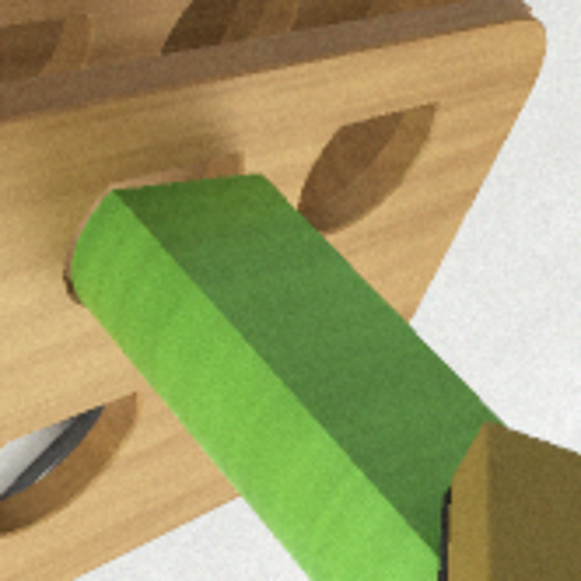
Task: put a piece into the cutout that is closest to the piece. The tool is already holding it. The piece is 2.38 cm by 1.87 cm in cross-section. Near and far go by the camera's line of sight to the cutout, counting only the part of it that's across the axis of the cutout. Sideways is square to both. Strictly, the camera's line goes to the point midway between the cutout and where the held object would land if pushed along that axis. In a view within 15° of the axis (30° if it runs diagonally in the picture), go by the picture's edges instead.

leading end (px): (170, 231)
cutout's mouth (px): (158, 219)
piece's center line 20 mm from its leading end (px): (275, 348)
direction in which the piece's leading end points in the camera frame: [-0.64, -0.57, 0.51]
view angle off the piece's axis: 53°
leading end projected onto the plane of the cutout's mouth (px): (158, 219)

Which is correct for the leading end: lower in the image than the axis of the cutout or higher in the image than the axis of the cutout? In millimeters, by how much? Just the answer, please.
0.0 mm

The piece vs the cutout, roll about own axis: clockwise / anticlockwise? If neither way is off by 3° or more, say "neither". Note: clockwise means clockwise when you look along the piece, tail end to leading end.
neither

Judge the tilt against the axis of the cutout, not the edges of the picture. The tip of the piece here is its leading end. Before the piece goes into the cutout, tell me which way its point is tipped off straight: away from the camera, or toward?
Away

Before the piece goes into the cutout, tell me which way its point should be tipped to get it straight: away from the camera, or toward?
Toward
